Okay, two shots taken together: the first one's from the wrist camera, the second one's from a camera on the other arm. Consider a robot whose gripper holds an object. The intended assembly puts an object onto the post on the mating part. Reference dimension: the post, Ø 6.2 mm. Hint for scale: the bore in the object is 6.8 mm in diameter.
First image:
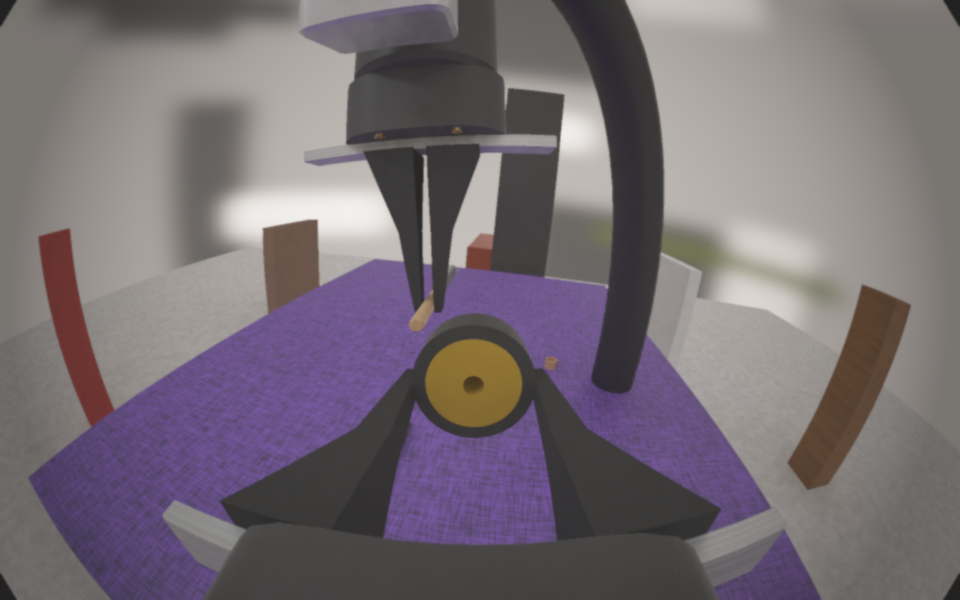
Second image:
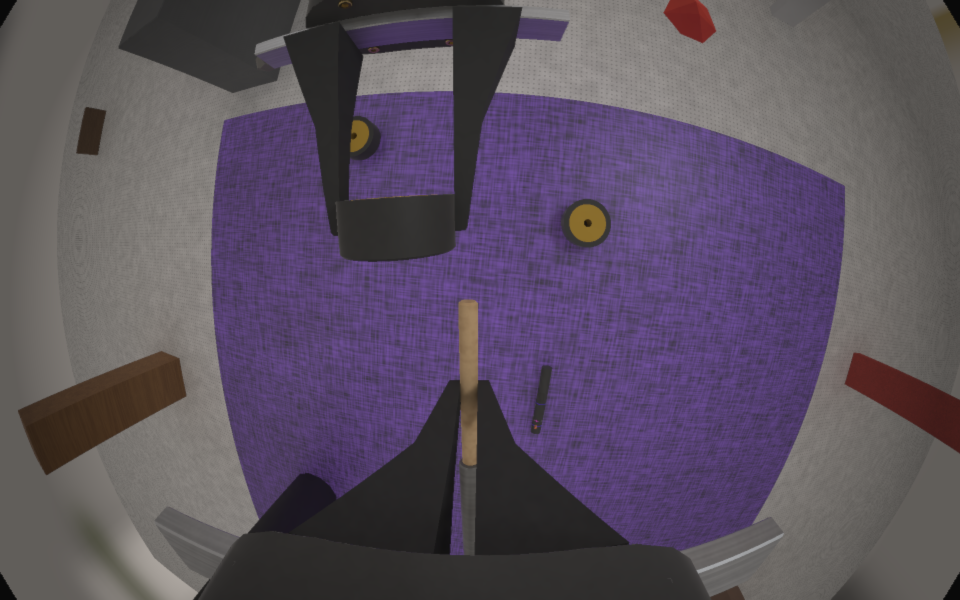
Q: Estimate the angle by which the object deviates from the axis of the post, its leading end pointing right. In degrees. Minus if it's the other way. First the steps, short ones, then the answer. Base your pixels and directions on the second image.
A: Leading end at (397, 250)
10 mm back along its center line: (396, 221)
If it were straight, that would be at (397, 221)
The difference has a component of 0.7 px left
At about 2.9 px/mm, that's 0.7 / 2.9 = 0.2 mm
Its tail end leans asin(0.2 / 10) = 1° that way, so its leading end points right
Answer: 1
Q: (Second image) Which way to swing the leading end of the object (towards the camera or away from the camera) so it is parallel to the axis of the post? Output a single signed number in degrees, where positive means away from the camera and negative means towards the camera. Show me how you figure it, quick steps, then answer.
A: If it were straight, the object would be seen about 85° from end-on
It's seen about 81° from end-on
Its tail end leans 85 - 81 = 4° towards the camera, so its leading end points away from the camera
Answer: -4
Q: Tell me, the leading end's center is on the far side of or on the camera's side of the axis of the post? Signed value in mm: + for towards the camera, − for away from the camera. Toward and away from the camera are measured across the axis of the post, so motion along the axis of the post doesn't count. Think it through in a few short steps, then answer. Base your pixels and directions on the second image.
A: The second image: leading end at (397, 250), post at (468, 301)
The first image: leading end at (474, 365), post at (416, 325)
Let g be the gap along the axis, d the offset away from the second image's camera, and s the offset to the right in the second image
s ≈ -22.7 mm
In the second image it looks 17.7 mm out along the axis: 0.97 g + 0.24 d + 0.03 s = 17.7
In the first image it looks 26.2 mm across the axis (right is positive): 0.68 d - 0.74 s = 26.2
Solving: g = 15.5 mm, d = 13.8 mm
Answer: -13.8
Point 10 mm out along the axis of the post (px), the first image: (410, 333)
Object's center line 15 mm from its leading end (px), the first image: (473, 381)
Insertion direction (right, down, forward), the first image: [0.02, -0.24, 0.97]
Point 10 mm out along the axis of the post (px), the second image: (467, 269)
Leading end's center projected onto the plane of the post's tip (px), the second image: (399, 293)
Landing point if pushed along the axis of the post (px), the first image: (476, 350)
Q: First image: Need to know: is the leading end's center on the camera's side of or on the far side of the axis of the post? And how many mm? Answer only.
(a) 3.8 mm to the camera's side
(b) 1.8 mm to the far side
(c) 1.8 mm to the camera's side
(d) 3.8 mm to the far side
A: b
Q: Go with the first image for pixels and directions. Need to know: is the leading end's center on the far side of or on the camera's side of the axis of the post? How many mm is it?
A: Far side, 1.8 mm
